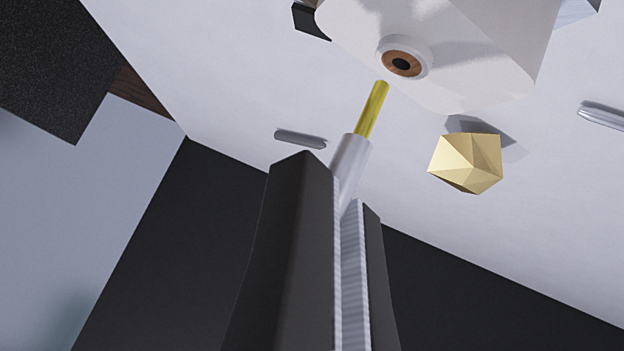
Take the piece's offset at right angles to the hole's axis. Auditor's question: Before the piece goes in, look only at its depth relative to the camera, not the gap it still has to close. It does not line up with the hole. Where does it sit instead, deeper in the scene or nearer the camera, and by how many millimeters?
Deeper in the scene, 2 mm
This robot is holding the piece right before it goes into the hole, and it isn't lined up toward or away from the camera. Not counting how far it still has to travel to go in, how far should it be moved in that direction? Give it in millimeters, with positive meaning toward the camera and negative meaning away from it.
+2 mm
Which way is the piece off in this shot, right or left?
It's off to the left.
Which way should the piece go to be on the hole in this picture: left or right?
right
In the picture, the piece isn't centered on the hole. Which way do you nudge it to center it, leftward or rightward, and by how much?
Rightward, 2 mm
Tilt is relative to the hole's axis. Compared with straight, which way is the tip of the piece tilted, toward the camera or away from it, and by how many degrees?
Away from the camera, 7°
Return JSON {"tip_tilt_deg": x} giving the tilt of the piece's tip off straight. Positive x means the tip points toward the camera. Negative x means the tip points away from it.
{"tip_tilt_deg": -7}
